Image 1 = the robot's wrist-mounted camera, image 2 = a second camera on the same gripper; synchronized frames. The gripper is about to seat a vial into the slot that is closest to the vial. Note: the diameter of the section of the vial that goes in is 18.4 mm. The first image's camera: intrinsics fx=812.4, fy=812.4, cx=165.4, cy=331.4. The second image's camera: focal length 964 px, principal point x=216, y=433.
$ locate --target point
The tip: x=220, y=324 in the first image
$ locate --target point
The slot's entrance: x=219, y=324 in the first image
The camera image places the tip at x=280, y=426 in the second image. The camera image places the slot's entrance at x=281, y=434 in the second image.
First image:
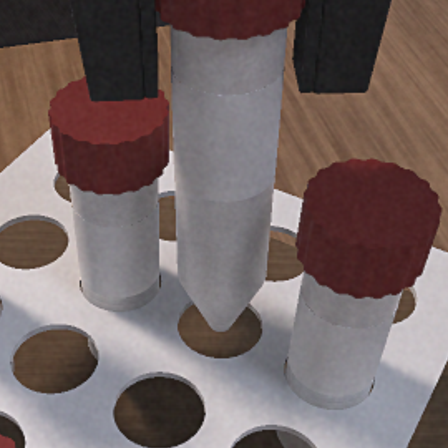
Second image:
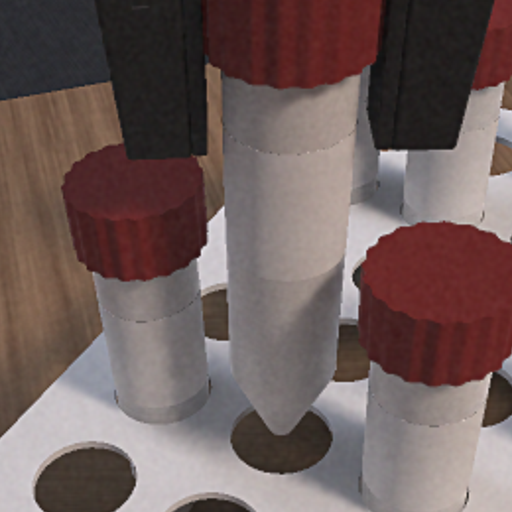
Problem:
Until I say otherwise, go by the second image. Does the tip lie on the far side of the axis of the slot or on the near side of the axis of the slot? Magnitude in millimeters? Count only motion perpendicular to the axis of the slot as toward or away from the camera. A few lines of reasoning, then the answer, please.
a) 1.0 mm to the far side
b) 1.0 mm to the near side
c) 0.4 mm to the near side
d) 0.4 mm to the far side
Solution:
The second image: tip at x=280, y=426, slot at x=281, y=434
The first image: tip at x=220, y=324, slot at x=219, y=324
Let g be the gap along the axis, d the offset away from the second image's camera, and s the offset to the right in the second image
s ≈ 0.0 mm
In the second image it looks 1.6 mm out along the axis: 0.67 g + 0.74 d = 1.6
In the first image it looks 0.1 mm out along the axis: 0.65 g - 0.76 d - 0.05 s = 0.1
Solving: g = 1.3 mm, d = 1.0 mm
Final answer: a

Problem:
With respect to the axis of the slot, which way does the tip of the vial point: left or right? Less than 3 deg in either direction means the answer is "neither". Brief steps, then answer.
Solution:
Tip at x=280, y=426
50 mm back along its center line: x=287, y=202
If it were straight, that would be at x=276, y=198
The difference has a component of 10.1 px right
At about 6.74 px/mm, that's 10.1 / 6.74 = 1.5 mm
Its upper end leans asin(1.5 / 50) = 2° that way, so its tip points left
Final answer: neither

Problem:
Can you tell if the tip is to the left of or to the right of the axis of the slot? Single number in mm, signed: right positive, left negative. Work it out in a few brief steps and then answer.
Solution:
Tip at x=280, y=426, slot at x=281, y=434
Gap along the axis ≈ 1.4 mm
Pushed straight in, it lands at x=281, y=430
Its miss has a component of 0.1 px left
Scale that way ≈ 5.33 px/mm
Offset = 0.1 / 5.33 = 0.0 mm
Final answer: 0.0

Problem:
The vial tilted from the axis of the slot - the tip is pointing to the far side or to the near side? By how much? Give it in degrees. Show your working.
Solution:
Tip at x=280, y=426
50 mm back along its center line: x=287, y=202
If it were straight, that would be at x=276, y=198
The difference has a component of 4.3 px to the near side
At about 3.89 px/mm, that's 4.3 / 3.89 = 1.1 mm
Its upper end leans asin(1.1 / 50) = 1° that way, so its tip points to the far side
Final answer: Far side, 1 deg
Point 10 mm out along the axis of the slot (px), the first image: x=222, y=294
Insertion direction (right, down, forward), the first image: [0.00, 0.64, 0.77]
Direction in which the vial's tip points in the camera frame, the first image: [0.03, 0.66, 0.75]
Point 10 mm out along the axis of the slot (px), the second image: x=280, y=397
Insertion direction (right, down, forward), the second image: [0.06, 0.67, 0.74]
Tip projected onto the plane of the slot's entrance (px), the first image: x=220, y=328
